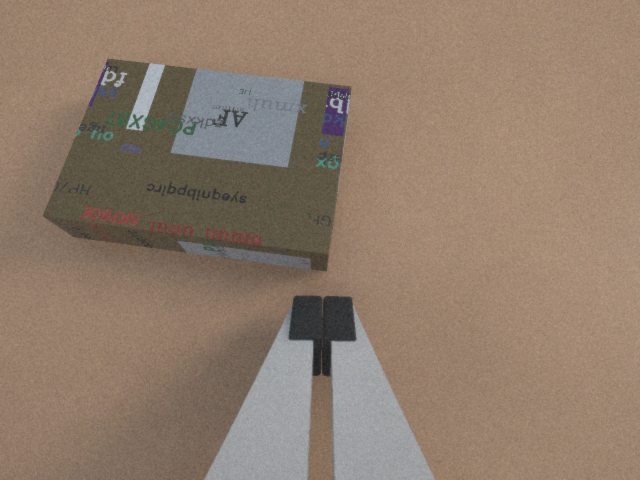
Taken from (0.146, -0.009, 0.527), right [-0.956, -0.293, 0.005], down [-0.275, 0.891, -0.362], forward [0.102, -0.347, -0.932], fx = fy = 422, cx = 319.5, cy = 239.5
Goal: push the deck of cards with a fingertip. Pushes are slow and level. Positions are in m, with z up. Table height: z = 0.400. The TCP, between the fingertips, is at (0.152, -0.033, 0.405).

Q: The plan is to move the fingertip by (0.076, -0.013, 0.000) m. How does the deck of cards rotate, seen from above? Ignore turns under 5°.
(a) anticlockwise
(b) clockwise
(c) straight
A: b

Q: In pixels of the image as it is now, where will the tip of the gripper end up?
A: (107, 205)

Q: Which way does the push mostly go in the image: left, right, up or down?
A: left

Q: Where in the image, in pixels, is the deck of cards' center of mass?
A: (213, 161)

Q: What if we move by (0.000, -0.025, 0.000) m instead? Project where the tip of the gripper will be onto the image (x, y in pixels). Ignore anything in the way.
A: (345, 238)
